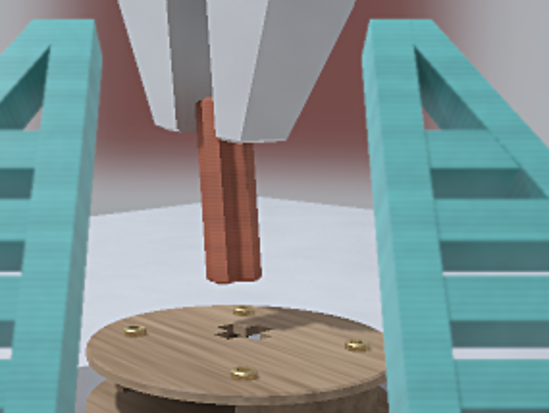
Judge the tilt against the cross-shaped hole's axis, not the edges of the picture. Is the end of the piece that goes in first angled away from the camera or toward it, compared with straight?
toward
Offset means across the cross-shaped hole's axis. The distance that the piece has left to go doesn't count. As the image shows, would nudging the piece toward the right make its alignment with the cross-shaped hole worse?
No
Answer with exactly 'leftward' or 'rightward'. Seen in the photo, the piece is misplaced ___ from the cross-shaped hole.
leftward
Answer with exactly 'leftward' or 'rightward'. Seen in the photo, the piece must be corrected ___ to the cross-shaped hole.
rightward
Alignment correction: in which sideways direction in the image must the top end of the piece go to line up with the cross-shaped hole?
Right
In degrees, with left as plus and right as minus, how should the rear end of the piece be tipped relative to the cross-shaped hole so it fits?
-5°
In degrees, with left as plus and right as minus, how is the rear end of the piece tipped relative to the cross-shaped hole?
+5°
